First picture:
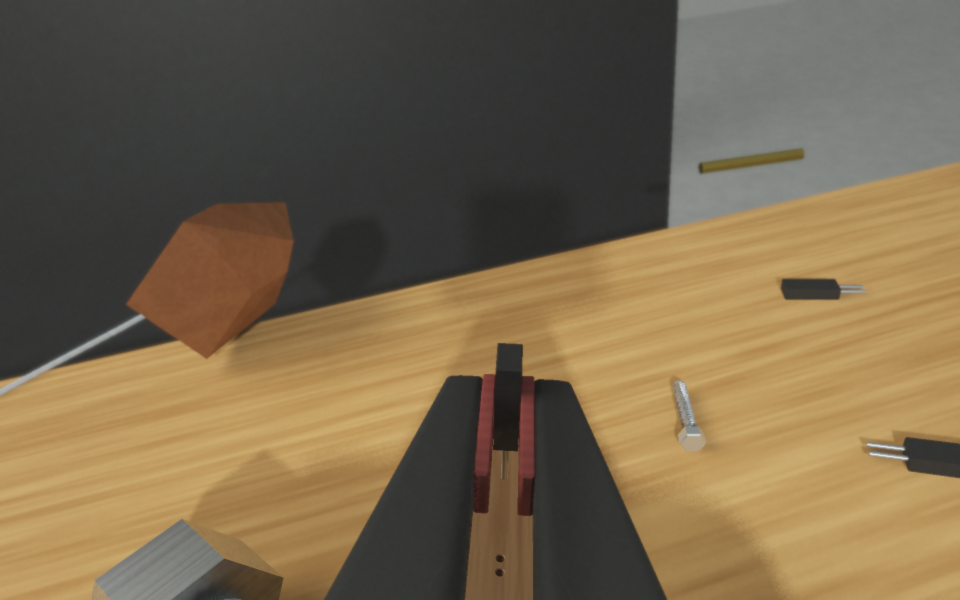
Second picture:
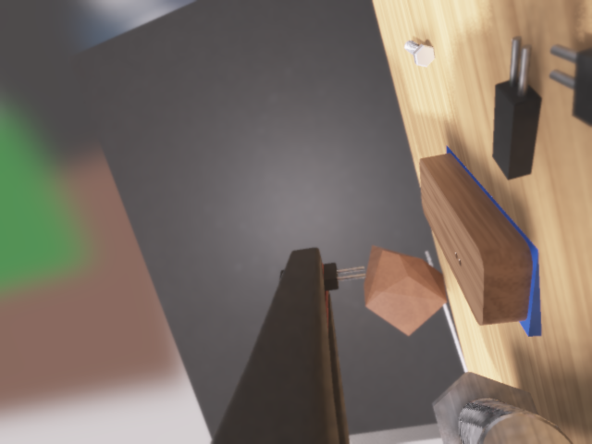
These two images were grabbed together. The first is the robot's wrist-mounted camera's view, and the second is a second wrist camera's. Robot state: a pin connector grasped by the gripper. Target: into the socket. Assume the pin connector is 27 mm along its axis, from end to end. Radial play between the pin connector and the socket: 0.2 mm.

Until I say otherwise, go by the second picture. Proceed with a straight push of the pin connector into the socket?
Yes. It's lined up and straight, so slide it straight in.
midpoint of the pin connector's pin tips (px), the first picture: (504, 470)
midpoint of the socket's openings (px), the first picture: (500, 565)
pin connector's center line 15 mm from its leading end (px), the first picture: (507, 410)
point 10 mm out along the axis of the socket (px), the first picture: (501, 533)
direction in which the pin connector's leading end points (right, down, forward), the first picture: [-0.01, 0.86, 0.51]
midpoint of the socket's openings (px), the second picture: (458, 259)
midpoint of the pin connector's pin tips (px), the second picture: (364, 271)
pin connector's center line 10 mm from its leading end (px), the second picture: (333, 276)
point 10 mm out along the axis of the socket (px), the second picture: (423, 263)
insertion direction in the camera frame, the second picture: [0.97, -0.16, -0.17]
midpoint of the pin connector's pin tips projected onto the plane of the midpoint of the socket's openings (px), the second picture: (458, 258)
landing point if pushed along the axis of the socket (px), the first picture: (500, 564)
